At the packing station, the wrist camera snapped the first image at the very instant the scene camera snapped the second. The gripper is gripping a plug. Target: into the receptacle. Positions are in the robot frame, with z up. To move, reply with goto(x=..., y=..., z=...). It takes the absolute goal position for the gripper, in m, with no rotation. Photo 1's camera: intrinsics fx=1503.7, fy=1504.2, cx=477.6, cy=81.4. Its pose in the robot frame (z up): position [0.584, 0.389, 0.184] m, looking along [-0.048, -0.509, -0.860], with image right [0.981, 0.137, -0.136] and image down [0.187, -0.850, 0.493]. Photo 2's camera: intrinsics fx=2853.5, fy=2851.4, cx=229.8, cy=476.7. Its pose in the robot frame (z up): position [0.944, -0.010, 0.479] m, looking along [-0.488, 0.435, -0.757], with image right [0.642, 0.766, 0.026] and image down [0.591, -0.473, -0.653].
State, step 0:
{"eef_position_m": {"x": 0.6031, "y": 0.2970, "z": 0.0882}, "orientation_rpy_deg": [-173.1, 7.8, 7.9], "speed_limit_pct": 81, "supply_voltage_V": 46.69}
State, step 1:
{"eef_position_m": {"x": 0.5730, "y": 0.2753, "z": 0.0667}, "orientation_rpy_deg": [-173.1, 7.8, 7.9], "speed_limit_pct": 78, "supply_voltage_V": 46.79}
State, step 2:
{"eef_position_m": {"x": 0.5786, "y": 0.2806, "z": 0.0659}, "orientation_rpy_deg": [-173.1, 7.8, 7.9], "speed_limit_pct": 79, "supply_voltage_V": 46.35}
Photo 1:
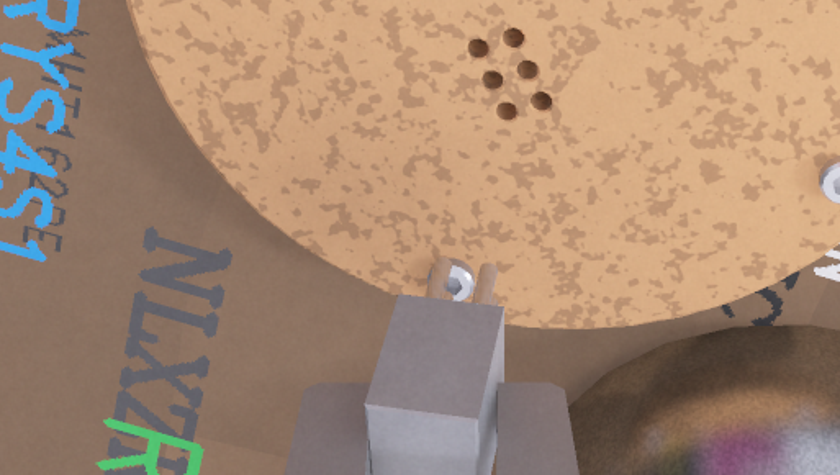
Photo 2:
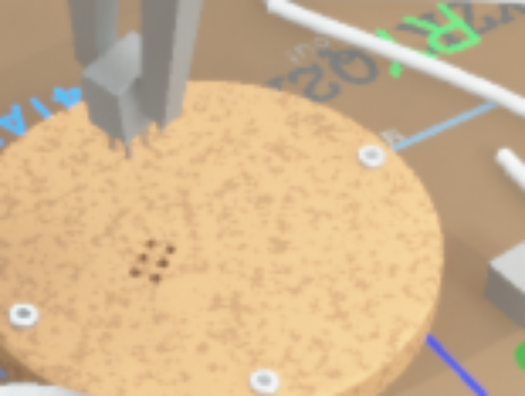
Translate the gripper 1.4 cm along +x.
goto(x=0.5926, y=0.2806, z=0.0659)

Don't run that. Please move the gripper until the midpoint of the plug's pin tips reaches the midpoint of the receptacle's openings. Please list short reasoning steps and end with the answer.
Now at {"x": 0.5786, "y": 0.2806, "z": 0.0659}
Move by {"x": -0.0009, "y": 0.0052, "z": -0.0415}
x: 0.5786 - 0.0009 = 0.5777
y: 0.2806 + 0.0052 = 0.2858
z: 0.0659 - 0.0415 = 0.0244
Final answer: goto(x=0.5777, y=0.2858, z=0.0244)

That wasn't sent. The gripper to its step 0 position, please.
goto(x=0.6031, y=0.2970, z=0.0882)
